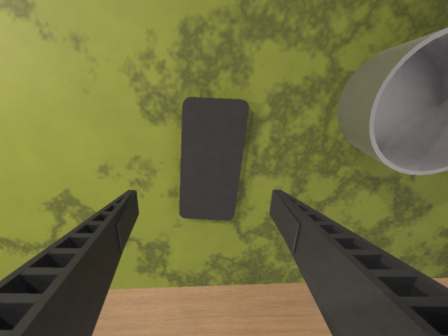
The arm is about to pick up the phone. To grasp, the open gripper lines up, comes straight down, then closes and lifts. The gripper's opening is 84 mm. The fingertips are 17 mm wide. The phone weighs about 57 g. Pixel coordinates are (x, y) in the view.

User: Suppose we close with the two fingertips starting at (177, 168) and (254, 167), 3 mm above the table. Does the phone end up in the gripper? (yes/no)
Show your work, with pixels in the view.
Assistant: Way in: clear.
The fingers overlap it by 5 mm from their tips.
Width at the pads: 64 mm
Once gripped, the pads press on it head-on.
Weight: about 57 g
Center of mass: (210, 164), 5 mm horizontally from the middle of where it's gripped
The pads can hold that.
Answer: yes
